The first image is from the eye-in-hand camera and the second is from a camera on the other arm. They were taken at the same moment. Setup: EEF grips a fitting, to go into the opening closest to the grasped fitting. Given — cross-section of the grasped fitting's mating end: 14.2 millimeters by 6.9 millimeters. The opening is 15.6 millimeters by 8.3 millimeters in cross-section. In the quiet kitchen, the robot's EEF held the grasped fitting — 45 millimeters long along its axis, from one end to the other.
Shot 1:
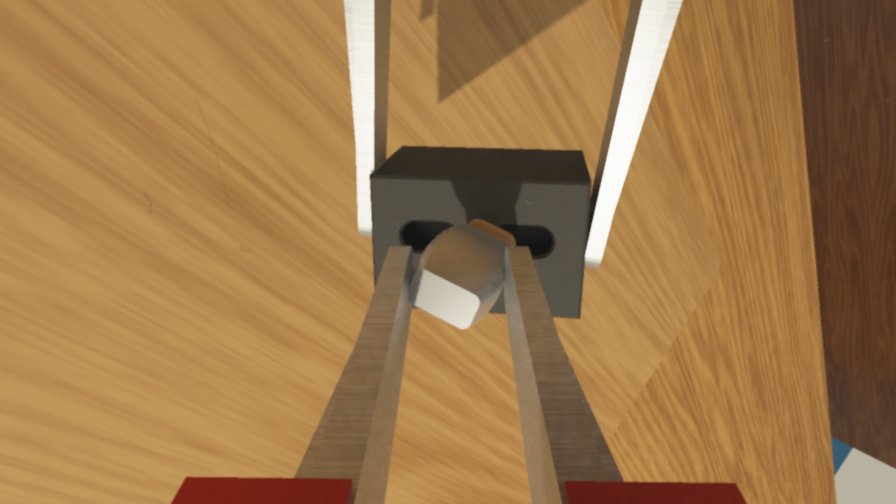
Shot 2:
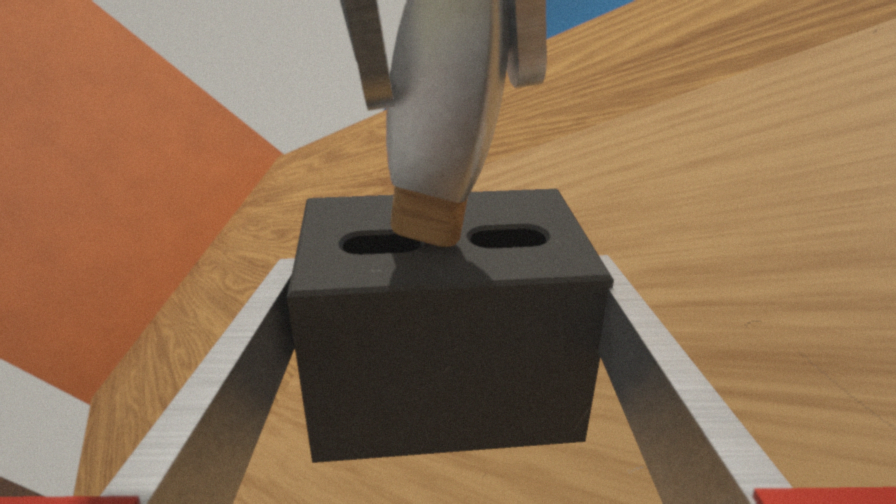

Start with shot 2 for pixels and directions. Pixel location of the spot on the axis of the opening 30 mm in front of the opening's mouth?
(373, 92)
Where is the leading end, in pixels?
(424, 233)
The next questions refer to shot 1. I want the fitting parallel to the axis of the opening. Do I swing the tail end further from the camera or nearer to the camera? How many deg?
1.1 deg further
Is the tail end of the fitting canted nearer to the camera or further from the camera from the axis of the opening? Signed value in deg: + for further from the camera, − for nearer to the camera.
-1.1
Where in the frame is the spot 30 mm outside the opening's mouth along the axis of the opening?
(518, 285)
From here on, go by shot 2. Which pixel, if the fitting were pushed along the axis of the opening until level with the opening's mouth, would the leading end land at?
(425, 244)
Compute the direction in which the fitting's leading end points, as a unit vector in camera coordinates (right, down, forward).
[-0.15, 0.84, 0.53]
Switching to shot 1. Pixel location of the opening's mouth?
(523, 241)
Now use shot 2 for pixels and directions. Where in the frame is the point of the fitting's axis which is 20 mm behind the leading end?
(439, 137)
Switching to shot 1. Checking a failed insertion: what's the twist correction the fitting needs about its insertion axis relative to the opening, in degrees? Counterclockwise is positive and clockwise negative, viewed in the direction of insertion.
22.0°
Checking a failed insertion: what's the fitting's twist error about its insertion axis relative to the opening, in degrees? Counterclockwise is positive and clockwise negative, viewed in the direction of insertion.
-22.0°
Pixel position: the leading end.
(490, 236)
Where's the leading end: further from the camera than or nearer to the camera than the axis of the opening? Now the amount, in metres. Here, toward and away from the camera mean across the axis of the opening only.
0.001 m nearer
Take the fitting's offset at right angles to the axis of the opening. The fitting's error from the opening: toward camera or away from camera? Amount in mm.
Toward camera, 1 mm.
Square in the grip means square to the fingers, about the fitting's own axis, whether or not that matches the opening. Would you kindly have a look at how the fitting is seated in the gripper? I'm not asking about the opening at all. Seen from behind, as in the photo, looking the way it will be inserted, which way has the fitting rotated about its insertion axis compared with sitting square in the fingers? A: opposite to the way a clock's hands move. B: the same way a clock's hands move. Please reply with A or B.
B
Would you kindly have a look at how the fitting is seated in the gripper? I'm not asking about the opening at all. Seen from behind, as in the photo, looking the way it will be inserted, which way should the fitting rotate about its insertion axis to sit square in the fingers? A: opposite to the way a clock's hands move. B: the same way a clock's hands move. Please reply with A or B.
A
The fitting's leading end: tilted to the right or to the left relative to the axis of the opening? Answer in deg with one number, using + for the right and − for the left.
+8.0
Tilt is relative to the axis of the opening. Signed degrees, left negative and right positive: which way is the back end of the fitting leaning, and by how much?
-8.0°
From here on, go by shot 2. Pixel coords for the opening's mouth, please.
(381, 241)
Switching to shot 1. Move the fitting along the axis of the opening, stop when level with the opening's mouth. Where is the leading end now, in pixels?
(491, 233)
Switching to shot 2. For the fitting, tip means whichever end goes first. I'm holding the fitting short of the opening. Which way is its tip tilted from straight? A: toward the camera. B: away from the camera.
B
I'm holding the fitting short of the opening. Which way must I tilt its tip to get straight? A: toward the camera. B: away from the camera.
A
